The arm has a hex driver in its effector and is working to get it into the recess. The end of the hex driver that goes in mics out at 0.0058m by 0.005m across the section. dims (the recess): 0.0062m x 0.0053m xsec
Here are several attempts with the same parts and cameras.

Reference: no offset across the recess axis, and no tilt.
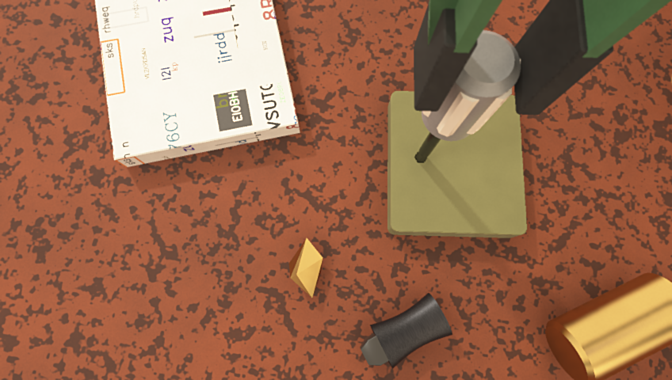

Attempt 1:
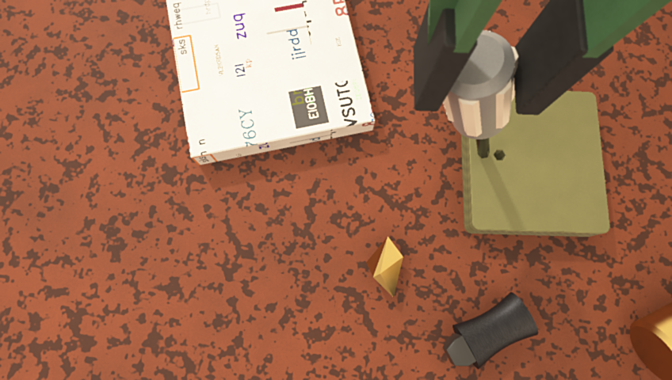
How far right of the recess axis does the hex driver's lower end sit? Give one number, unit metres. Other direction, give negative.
-0.0084
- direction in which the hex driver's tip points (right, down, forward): [0.31, 0.20, 0.93]

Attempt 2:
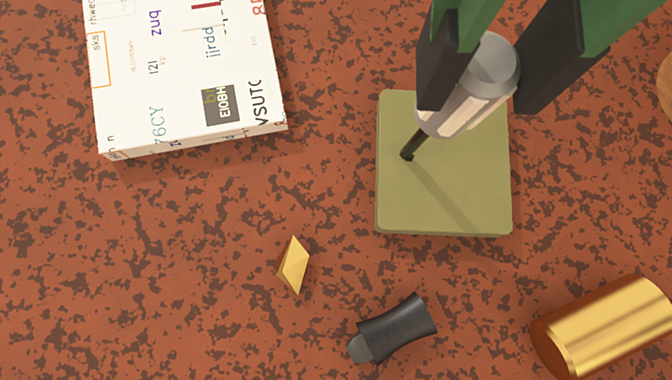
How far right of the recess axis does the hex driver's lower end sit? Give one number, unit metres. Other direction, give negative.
-0.0023
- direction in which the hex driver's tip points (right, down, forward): [-0.12, 0.20, 0.97]
